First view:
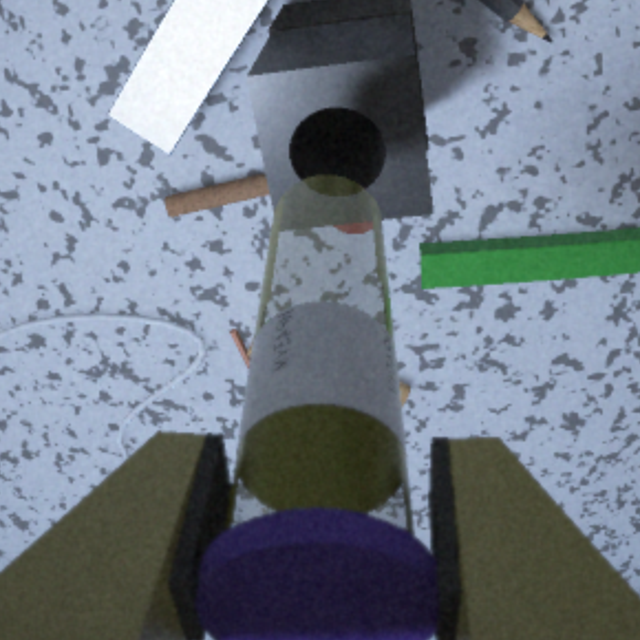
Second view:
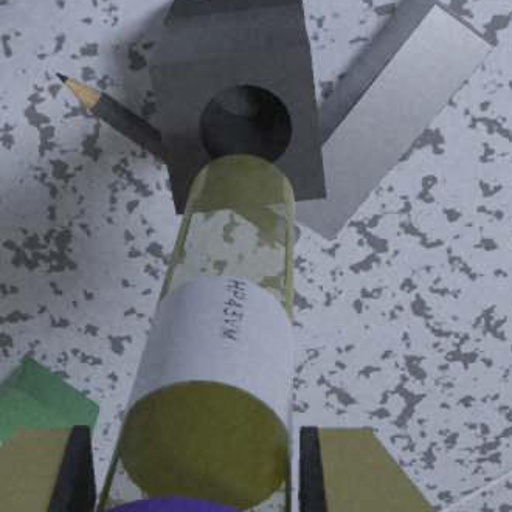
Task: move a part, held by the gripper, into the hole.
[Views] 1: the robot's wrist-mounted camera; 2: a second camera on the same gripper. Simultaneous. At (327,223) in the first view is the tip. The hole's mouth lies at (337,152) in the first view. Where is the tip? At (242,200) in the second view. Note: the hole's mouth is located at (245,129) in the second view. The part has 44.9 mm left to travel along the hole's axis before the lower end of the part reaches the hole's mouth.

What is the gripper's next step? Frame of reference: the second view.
Tilt the part's tail end 3° right, pivoting on its tip. Shift the part 0.9 mm to the near side. Then push it straight in.
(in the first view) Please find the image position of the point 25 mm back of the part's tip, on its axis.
(325,278)
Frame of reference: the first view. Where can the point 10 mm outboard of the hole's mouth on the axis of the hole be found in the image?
(335,166)
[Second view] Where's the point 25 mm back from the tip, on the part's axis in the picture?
(234,254)
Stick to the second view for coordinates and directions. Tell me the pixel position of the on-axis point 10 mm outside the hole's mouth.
(245,142)
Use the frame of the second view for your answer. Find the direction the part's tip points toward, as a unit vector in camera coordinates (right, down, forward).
[0.06, -0.36, 0.93]
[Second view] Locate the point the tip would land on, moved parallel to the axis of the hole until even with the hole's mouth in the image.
(244,131)
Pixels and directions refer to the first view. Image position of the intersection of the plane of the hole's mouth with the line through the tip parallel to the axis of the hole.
(338,150)
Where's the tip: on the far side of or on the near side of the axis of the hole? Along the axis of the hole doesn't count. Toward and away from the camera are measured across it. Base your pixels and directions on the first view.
Near side
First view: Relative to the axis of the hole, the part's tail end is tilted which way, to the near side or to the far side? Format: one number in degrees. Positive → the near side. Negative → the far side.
+1
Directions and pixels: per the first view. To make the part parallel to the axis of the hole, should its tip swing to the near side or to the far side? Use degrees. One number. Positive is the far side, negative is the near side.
-1
